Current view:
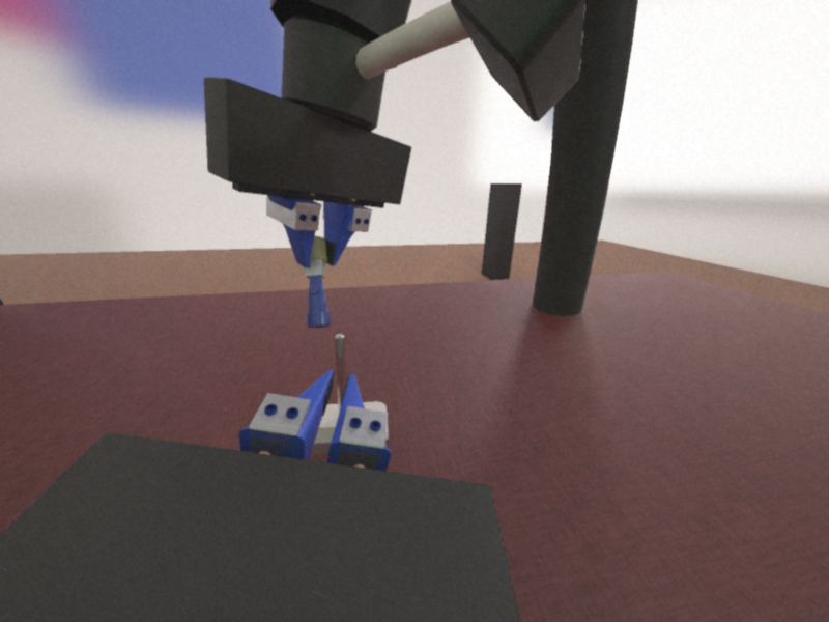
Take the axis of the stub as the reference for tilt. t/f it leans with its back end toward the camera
false

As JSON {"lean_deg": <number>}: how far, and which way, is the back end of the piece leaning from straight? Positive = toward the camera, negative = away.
{"lean_deg": -19}

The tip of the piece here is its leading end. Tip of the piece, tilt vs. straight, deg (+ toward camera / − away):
19°

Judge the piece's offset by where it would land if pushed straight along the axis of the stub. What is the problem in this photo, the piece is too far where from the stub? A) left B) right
A

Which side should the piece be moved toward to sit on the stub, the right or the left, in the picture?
right

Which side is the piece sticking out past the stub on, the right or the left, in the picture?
left

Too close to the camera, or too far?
Too far.

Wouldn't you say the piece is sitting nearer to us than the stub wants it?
No

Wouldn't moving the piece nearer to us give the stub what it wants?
Yes
